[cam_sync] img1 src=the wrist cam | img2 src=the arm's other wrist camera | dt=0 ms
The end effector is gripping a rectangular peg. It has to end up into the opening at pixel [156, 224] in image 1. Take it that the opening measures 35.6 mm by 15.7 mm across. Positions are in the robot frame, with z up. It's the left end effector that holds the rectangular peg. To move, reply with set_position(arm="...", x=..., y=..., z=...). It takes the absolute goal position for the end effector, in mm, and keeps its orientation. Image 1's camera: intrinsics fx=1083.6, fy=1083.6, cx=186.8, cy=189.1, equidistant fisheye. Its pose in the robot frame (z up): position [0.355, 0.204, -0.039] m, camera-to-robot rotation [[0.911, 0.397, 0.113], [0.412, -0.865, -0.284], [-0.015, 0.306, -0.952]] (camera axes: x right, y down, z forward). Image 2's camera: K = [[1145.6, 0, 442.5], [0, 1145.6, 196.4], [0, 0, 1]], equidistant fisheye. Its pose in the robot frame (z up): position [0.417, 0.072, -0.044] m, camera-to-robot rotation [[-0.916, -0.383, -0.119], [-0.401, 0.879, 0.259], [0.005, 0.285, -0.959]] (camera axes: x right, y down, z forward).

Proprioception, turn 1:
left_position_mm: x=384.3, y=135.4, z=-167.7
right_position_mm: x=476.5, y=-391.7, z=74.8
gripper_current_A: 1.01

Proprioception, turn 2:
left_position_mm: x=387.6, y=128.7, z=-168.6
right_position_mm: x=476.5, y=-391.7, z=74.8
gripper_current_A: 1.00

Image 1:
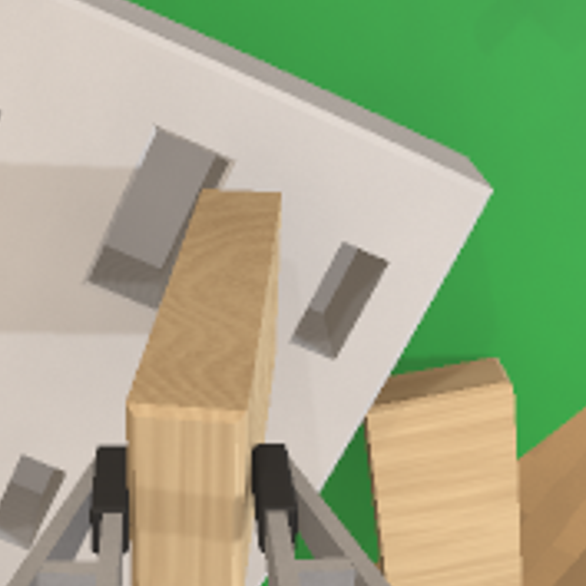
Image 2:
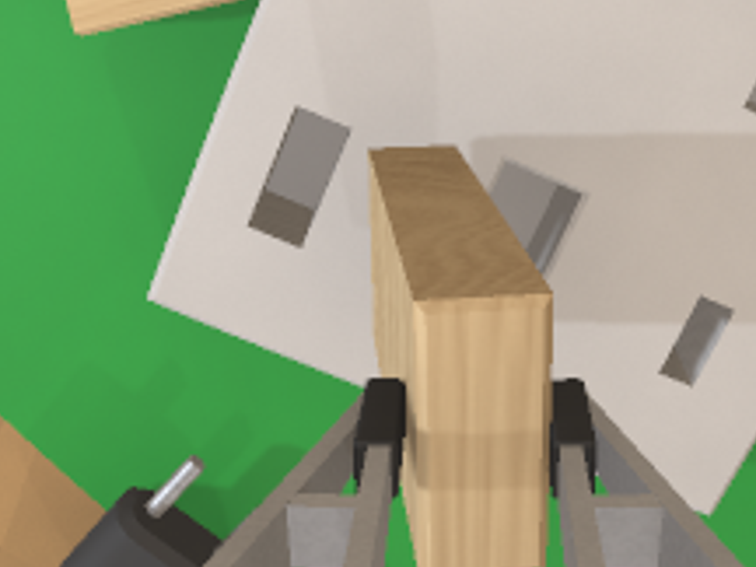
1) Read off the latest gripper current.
1.00 A
